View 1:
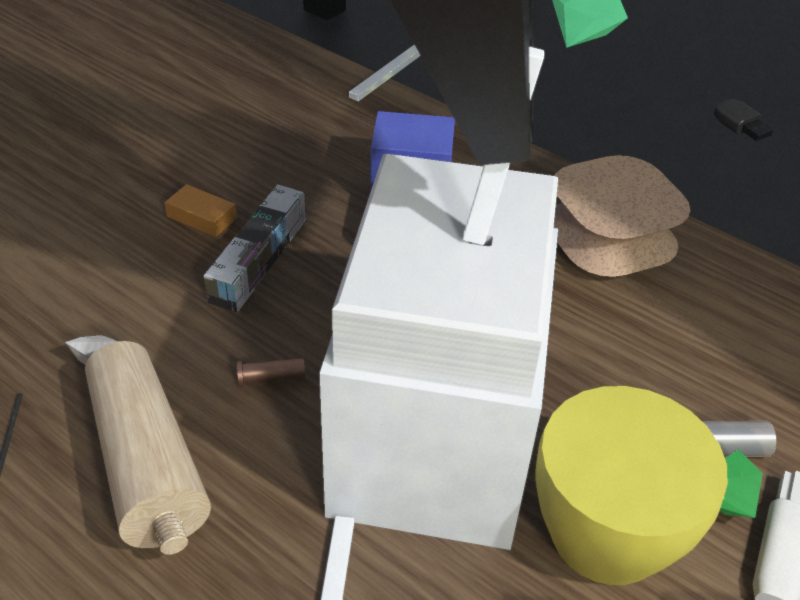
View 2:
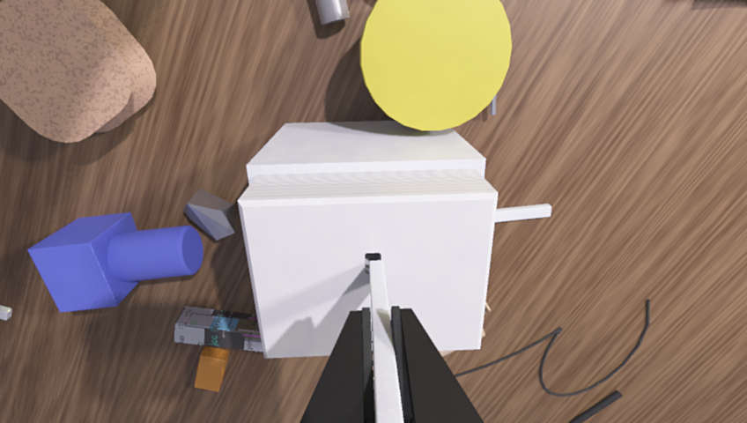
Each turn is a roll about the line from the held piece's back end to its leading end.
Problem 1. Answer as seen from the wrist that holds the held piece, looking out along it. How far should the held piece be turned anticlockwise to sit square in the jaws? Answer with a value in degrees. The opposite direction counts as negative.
0
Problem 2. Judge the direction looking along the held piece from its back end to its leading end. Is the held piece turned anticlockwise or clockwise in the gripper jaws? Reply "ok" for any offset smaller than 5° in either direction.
ok
